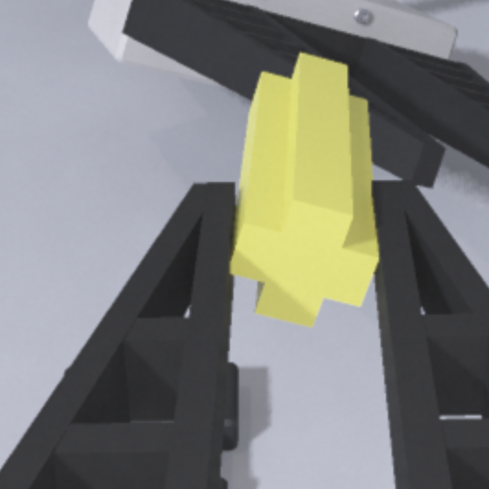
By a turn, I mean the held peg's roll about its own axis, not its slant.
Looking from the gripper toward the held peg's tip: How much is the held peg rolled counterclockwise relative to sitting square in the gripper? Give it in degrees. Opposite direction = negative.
-16.7
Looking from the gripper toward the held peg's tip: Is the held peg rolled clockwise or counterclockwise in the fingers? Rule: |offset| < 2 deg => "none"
Clockwise
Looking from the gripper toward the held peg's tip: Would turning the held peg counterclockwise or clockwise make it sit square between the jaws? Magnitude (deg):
Counterclockwise, 16.7 deg
